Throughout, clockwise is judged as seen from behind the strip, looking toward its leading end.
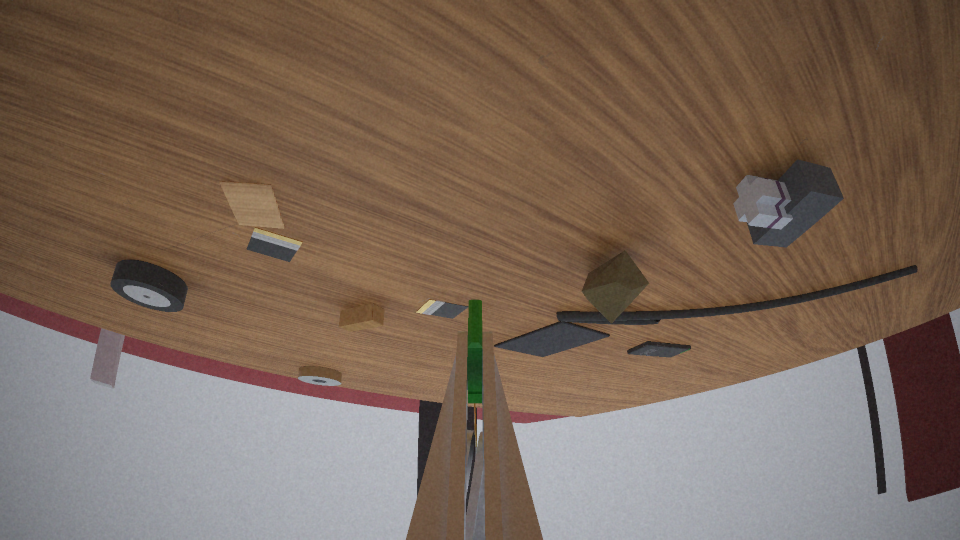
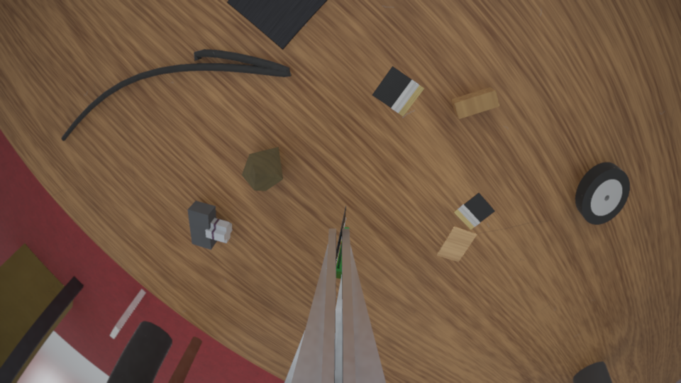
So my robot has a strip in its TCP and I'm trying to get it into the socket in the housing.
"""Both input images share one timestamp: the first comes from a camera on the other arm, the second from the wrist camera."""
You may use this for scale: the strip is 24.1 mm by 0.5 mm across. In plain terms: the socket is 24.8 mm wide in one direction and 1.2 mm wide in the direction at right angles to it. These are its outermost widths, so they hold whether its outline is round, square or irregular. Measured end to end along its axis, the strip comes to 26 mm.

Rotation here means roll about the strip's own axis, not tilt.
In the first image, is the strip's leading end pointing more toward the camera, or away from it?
Toward
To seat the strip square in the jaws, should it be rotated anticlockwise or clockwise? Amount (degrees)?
Anticlockwise, 11°
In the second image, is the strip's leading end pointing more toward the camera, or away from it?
Away
